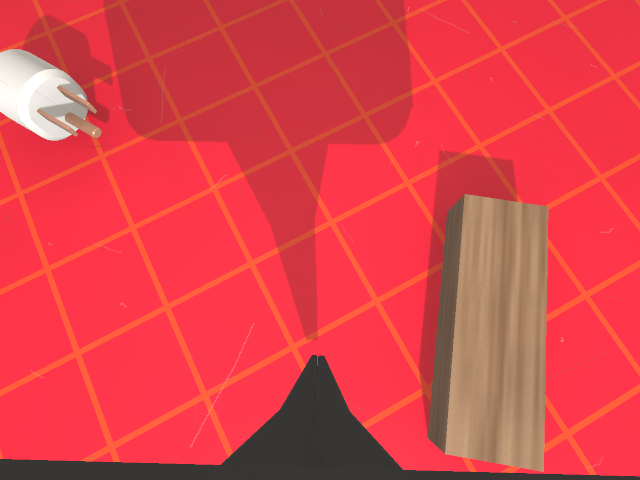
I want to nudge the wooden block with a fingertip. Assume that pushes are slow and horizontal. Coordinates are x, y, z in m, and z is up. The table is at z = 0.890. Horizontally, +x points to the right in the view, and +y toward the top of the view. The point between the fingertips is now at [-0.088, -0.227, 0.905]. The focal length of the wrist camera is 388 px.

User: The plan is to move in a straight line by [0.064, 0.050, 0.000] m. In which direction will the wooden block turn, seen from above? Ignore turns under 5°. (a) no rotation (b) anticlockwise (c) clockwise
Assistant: c
